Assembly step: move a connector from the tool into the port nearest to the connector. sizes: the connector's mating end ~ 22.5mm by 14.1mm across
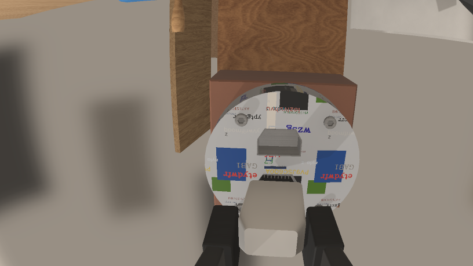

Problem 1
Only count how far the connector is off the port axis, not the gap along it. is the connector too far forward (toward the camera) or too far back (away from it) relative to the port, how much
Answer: too far forward, 2.2 mm
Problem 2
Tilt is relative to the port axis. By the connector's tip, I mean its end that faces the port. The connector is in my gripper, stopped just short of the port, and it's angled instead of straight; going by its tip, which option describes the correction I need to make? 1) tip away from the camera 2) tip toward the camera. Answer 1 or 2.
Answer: 2
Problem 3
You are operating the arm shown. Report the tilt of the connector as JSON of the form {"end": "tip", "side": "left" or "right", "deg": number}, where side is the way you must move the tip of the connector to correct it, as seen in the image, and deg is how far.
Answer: {"end": "tip", "side": "left", "deg": 4}
